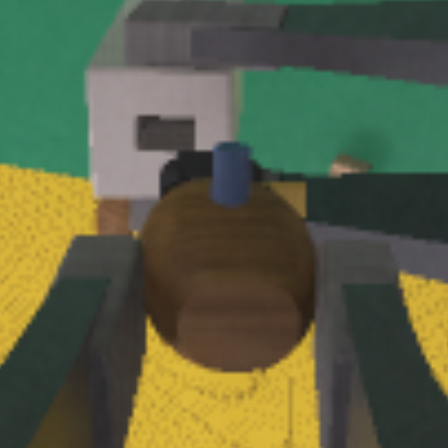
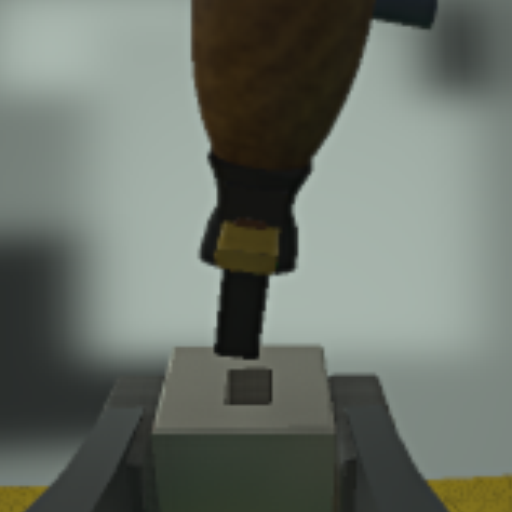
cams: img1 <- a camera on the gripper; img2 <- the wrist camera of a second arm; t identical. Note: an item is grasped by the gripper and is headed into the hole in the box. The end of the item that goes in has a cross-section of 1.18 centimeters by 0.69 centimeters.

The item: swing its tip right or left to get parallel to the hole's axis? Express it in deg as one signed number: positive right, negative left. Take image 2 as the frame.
7
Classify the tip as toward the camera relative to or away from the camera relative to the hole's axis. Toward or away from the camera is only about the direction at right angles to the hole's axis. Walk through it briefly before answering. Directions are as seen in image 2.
Image 2: tip at (238, 338), hole at (248, 386)
Image 1: tip at (206, 166), hole at (165, 134)
Let g be the gap along the axis, d the offset away from image 2's camera, and s the offset to the right in image 2
s ≈ -1.5 mm
In image 2 it looks 7.7 mm out along the axis: 0.87 g + 0.5 d = 7.7
In image 1 it looks 9.8 mm across the axis (right is positive): -0.95 d - 0.31 s = 9.8
Solving: g = 14.5 mm, d = -9.8 mm
Final answer: toward
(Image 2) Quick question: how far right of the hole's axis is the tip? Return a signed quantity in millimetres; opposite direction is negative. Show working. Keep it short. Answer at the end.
Tip at (238, 338), hole at (248, 386)
Gap along the axis ≈ 14.5 mm
Pushed straight in, it lands at (241, 415)
Its miss has a component of 8.6 px left
Scale that way ≈ 5.71 px/mm
Offset = 8.6 / 5.71 = 1.5 mm
Final answer: -1.5
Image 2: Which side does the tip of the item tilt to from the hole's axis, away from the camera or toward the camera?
away
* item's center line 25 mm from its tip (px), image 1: (214, 206)
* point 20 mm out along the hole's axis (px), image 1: (155, 172)
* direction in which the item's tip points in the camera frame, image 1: [-0.14, -0.35, 0.93]
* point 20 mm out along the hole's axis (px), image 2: (246, 282)
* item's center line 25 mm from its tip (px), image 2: (256, 192)
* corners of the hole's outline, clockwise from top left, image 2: (227, 368), (271, 368), (272, 404), (223, 405)
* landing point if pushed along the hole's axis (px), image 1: (210, 139)
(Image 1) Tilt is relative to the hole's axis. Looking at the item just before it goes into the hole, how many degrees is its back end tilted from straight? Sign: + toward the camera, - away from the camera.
+9°
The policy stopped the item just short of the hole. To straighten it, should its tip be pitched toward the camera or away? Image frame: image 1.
Its tip should be pitched toward the camera.
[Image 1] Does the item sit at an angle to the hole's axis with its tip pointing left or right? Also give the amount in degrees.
left, 5°
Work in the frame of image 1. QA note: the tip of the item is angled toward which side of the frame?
Left
